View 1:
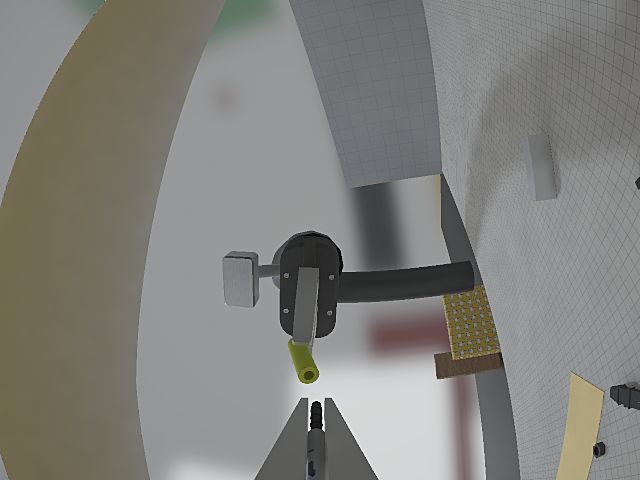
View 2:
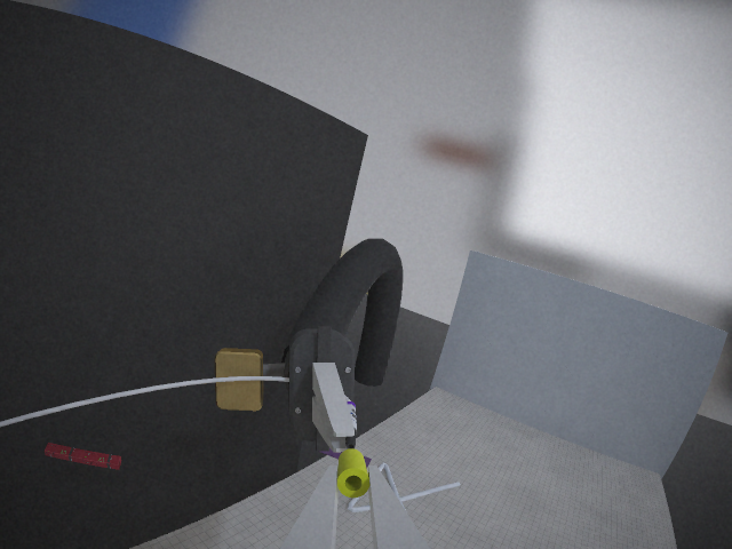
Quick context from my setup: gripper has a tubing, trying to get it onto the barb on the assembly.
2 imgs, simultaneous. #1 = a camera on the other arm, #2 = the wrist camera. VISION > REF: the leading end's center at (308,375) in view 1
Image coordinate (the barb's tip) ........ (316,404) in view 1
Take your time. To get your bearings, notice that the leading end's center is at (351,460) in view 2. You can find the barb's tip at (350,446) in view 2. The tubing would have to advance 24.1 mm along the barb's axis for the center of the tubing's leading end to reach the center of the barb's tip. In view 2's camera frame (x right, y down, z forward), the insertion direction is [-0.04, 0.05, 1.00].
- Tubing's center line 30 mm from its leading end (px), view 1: (298,348)
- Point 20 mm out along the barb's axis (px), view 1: (316,380)
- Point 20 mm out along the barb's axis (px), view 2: (351,464)
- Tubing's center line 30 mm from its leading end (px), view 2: (353,478)
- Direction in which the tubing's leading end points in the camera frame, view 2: [-0.05, 0.28, 0.96]
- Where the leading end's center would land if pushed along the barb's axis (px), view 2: (350,439)
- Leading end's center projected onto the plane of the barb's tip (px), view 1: (307,404)
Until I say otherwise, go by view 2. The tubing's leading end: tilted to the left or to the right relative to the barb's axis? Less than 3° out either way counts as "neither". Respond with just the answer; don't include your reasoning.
neither
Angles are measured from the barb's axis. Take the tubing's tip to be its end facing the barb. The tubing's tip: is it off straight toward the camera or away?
Away, by 13.5°.
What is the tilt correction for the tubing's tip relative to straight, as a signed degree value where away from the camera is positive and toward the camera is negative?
-13.5°
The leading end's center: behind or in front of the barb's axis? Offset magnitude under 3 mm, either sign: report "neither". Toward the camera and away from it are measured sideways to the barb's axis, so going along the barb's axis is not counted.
In front
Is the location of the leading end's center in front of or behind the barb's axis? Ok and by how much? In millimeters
In front, 3.9 mm
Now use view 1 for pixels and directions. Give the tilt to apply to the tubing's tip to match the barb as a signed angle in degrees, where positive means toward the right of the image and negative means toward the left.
-13.5°
